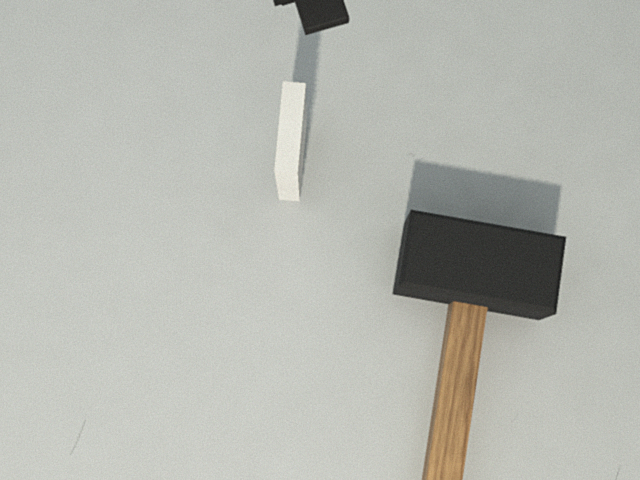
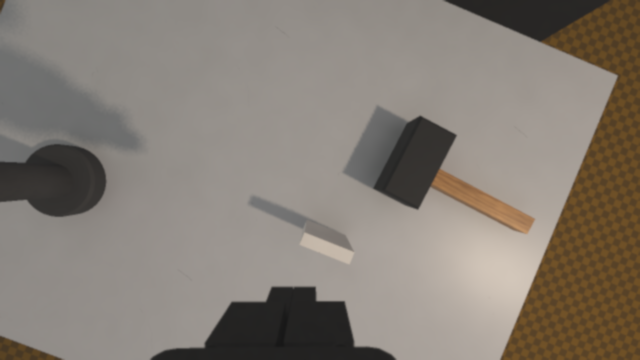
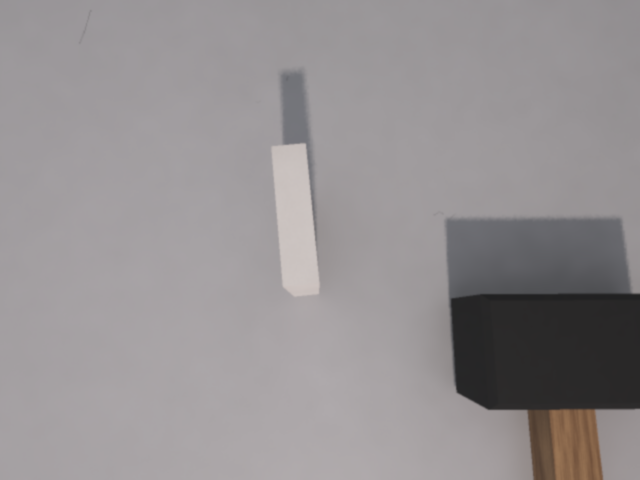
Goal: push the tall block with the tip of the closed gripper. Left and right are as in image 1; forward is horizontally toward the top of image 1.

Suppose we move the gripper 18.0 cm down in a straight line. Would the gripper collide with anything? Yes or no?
Yes
